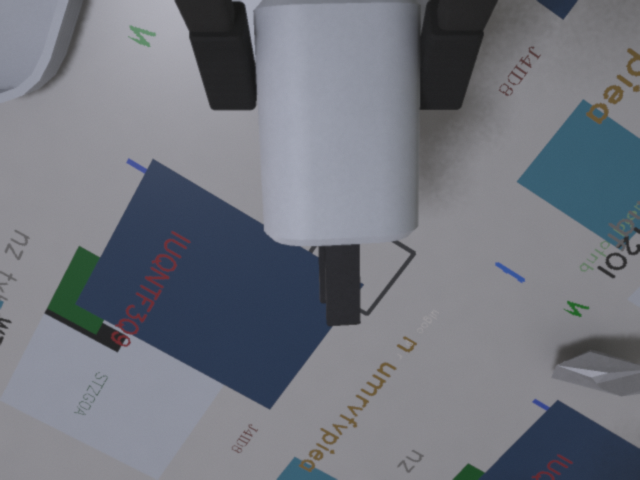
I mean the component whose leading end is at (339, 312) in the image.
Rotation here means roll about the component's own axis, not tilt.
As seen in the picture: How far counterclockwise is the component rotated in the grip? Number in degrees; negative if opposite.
7

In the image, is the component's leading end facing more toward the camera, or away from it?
away

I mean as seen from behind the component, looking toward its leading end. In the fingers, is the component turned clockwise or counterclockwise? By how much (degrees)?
7 deg counterclockwise

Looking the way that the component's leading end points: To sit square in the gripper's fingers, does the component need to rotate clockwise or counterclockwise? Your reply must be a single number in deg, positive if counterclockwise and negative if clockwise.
-7

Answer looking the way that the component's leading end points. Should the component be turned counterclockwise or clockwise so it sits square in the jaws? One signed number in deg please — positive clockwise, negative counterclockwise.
7
